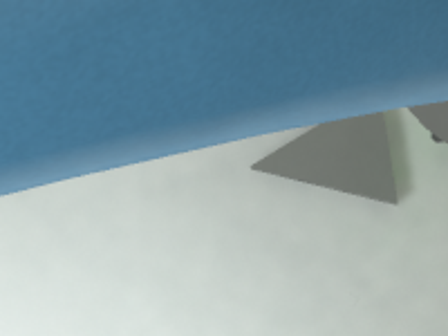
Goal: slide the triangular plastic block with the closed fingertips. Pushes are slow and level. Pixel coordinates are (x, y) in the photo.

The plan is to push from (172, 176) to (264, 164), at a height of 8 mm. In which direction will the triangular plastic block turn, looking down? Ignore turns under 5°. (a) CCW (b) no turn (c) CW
b
